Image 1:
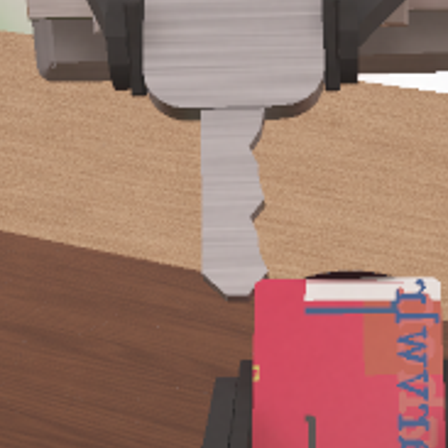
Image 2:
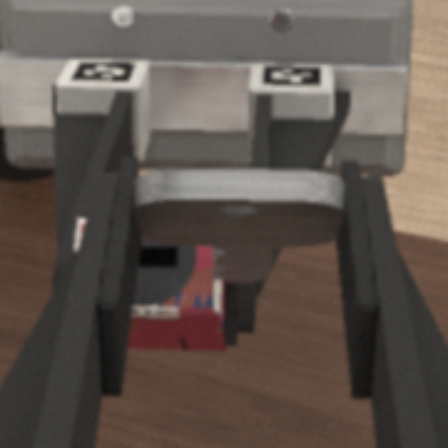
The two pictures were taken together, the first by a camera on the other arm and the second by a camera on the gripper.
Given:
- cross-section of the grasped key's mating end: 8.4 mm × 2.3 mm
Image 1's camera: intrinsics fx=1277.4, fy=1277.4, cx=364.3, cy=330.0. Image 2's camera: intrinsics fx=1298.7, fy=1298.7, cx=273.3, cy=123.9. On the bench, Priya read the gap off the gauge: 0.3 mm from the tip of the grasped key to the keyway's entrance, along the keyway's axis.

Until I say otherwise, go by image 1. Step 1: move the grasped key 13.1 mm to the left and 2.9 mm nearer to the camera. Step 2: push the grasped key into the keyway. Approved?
No. That move goes the wrong way. Swing the grasped key's rear end 2° to the right and 3° nearer to the camera, pivoting on its tip. Shift the grasped key 13.1 mm to the right and 2.9 mm nearer to the camera. Then push it straight in.
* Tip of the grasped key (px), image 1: (238, 298)
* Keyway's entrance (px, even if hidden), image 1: (349, 293)
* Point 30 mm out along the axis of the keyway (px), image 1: (347, 67)
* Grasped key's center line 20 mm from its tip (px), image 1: (236, 151)
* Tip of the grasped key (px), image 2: (238, 274)
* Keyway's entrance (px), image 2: (145, 256)
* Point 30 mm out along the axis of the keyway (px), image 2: (120, 190)
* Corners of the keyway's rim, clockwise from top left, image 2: (114, 245), (178, 247), (177, 268), (112, 266)
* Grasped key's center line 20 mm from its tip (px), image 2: (239, 243)
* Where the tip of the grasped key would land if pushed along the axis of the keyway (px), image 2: (238, 274)
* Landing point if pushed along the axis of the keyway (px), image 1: (238, 300)
